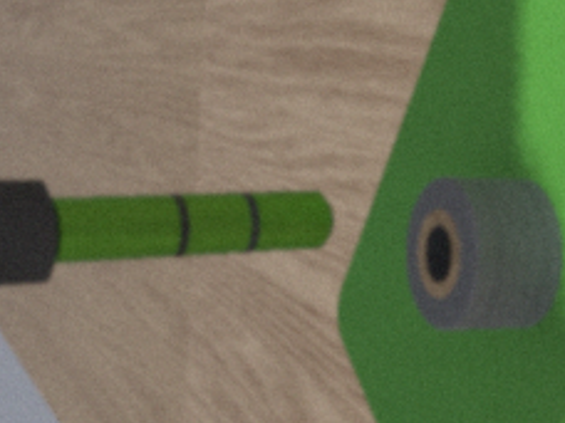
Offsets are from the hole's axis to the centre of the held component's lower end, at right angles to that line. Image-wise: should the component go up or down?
Down
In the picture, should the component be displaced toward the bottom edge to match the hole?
Yes
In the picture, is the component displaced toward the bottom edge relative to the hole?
No
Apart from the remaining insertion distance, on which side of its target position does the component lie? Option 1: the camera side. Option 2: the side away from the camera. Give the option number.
1
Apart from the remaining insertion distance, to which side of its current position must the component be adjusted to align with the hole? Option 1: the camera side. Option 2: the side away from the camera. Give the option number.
2
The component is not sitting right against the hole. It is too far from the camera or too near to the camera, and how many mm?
Too near to the camera, by 1.0 mm.
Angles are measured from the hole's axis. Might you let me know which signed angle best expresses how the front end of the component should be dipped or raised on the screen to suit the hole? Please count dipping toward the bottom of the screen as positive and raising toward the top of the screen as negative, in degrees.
+3°
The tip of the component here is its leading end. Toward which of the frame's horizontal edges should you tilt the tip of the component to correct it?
Toward the bottom edge
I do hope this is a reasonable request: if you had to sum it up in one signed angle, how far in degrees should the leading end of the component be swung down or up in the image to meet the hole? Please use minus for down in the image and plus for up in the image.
-3°
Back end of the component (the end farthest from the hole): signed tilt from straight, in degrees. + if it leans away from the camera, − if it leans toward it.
-5°
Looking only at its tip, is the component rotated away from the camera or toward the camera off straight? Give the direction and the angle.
Away from the camera, 5°
